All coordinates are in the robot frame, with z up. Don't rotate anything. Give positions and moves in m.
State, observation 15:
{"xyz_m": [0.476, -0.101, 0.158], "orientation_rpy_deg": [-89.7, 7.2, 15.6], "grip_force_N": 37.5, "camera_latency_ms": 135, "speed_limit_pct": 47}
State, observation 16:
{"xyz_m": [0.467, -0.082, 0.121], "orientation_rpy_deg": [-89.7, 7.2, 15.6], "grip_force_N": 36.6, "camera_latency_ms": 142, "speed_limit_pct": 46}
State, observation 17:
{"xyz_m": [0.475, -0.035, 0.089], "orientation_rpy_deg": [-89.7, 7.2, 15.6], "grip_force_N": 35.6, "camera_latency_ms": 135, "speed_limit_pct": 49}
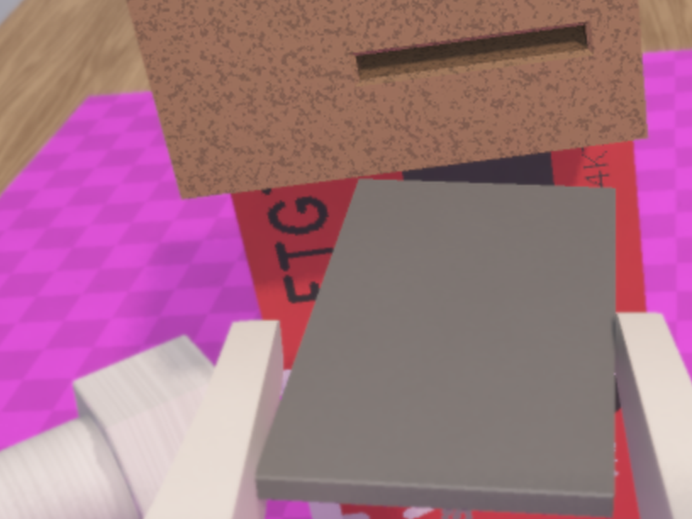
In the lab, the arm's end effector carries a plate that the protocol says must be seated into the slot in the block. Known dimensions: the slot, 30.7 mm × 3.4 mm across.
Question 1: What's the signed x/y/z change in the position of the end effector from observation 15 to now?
[-0.001, 0.066, -0.069]
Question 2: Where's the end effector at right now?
[0.475, -0.035, 0.089]
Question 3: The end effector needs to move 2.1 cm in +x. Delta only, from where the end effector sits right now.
[0.021, 0.000, 0.000]
